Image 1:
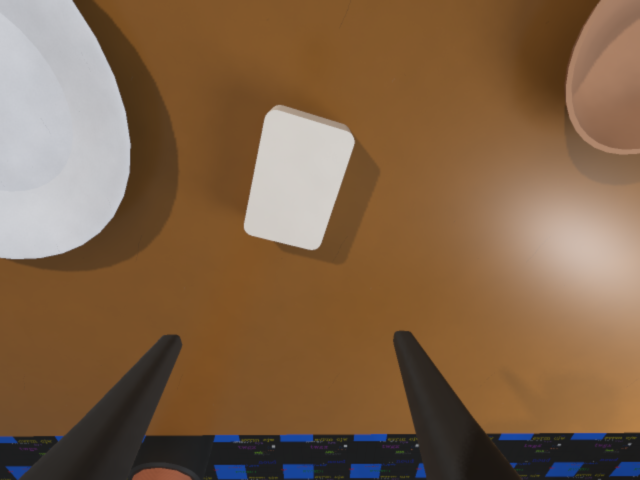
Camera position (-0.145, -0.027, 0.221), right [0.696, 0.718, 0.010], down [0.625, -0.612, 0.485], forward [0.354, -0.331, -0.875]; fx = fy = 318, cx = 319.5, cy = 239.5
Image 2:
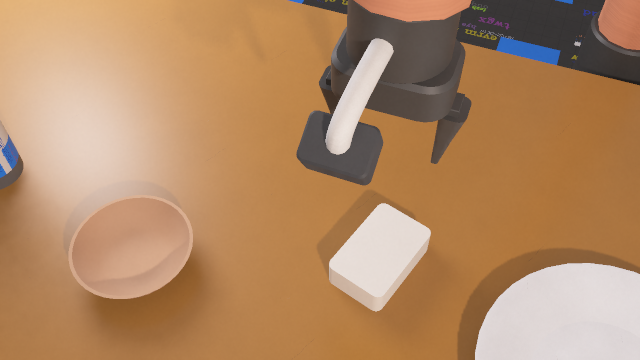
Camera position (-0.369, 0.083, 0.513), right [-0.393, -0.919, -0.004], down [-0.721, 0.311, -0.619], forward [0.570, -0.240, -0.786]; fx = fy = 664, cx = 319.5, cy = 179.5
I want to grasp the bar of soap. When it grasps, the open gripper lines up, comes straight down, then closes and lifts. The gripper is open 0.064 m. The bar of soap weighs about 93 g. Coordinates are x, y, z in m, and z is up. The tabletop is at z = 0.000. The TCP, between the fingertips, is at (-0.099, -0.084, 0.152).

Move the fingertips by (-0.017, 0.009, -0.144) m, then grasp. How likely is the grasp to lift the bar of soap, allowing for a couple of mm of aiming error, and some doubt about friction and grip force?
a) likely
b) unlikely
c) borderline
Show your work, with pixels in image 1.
Open fingertips: (247, 157) and (343, 156)
Their height above the table: 0.008 m
Way in: a finger hits the bar of soap at (345, 160).
Answer: b
